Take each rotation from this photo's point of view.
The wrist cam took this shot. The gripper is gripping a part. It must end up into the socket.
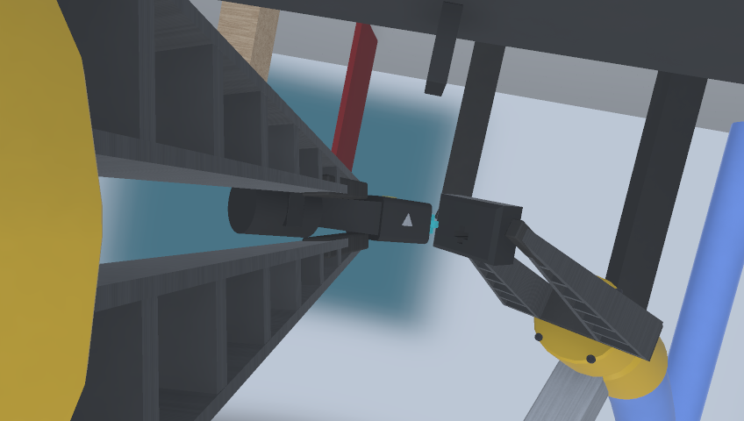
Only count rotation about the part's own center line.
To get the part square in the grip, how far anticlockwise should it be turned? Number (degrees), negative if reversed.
5
